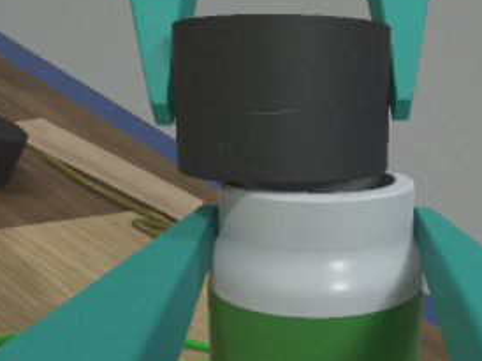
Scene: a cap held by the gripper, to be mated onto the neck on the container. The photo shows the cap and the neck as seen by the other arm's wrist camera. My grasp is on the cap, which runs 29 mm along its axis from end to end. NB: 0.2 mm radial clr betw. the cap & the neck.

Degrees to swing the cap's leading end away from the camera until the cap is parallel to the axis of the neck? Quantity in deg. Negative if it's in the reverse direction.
+2
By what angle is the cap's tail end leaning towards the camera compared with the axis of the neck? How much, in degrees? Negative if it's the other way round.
-2
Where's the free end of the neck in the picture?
[316, 177]
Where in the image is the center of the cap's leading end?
[283, 167]
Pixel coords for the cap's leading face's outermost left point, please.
[179, 168]
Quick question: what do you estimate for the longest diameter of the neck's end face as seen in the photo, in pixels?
188 px
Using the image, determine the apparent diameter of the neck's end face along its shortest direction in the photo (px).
33 px
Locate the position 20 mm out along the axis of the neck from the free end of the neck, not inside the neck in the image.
[317, 79]
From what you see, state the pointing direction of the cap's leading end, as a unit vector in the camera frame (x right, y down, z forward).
[0.00, 0.98, 0.18]
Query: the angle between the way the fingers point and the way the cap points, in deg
51 degrees
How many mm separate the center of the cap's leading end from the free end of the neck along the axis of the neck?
1.2 mm
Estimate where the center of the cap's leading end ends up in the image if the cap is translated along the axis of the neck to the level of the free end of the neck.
[284, 173]
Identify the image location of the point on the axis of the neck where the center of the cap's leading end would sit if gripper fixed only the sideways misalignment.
[316, 171]
